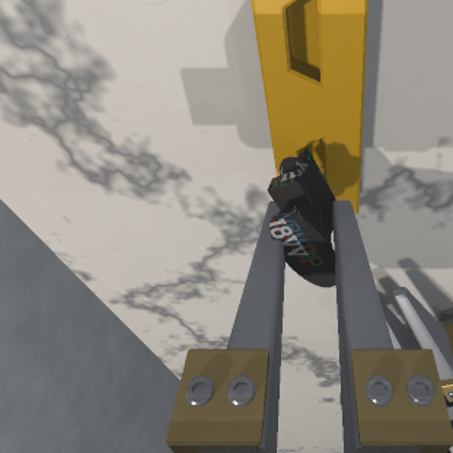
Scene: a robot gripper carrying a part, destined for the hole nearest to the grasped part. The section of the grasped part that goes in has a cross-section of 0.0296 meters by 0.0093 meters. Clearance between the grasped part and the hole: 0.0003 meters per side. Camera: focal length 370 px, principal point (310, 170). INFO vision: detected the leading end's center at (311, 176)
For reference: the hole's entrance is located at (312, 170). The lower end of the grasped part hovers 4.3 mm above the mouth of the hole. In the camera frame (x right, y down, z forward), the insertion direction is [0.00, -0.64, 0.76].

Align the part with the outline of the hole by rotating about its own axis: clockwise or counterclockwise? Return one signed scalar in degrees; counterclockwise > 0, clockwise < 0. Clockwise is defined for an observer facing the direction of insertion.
-21
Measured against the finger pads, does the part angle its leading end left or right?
Right
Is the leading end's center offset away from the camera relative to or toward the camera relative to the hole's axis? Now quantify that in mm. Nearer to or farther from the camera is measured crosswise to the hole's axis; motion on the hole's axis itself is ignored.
0 mm
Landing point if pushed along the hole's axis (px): (311, 169)
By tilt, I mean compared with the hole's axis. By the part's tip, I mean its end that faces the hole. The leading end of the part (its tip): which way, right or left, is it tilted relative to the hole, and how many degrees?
Right, 3°
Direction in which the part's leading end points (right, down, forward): [0.04, -0.64, 0.76]
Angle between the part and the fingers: 3°
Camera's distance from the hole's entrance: 15.2 cm
